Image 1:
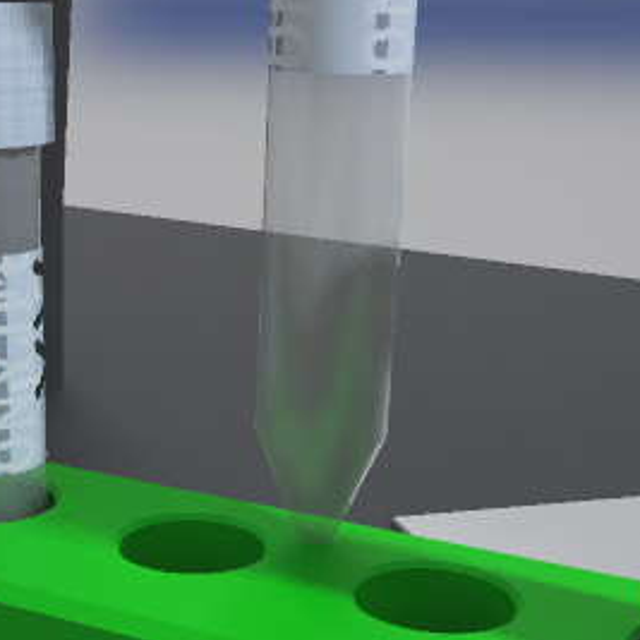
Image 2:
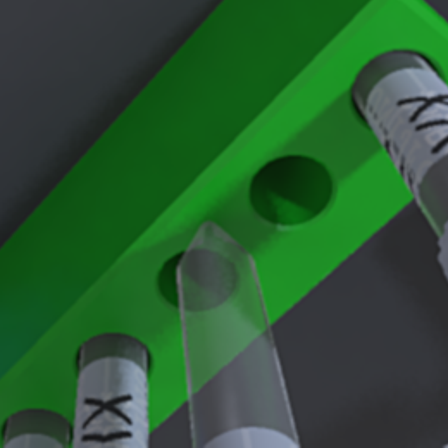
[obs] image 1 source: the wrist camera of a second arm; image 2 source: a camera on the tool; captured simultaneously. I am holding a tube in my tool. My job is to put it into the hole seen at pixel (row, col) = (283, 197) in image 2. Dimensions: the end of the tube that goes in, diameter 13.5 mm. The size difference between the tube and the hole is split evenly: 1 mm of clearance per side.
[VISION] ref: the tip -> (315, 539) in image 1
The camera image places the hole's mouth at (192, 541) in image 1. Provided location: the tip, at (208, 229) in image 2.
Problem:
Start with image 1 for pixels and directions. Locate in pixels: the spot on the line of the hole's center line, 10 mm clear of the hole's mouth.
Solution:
(193, 451)
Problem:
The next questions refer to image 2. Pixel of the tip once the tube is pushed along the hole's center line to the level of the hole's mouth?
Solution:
(208, 228)
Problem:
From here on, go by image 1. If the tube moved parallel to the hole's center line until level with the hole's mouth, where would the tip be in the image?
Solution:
(315, 540)
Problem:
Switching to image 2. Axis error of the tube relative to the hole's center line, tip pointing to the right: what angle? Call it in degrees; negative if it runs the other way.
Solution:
0
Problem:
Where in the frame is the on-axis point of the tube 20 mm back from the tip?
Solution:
(221, 306)
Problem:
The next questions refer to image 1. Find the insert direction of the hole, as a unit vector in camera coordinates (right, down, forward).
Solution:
[-0.01, 0.95, 0.30]
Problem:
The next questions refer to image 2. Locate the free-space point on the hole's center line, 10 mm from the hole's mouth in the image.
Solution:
(202, 321)
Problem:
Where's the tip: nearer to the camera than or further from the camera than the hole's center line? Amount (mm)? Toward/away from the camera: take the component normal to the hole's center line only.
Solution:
12.5 mm nearer
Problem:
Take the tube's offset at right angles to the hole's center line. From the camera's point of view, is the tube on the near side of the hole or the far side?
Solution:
The near side.
